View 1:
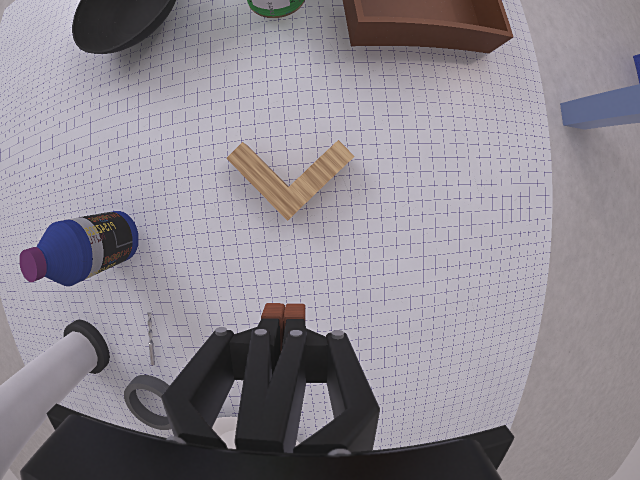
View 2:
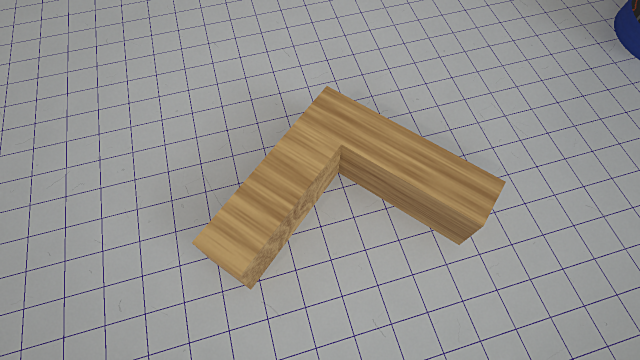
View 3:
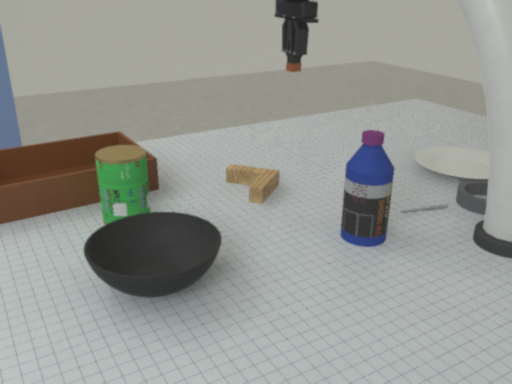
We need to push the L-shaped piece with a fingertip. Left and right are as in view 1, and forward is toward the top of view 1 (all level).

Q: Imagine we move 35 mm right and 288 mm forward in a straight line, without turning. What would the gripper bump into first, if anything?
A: Nothing
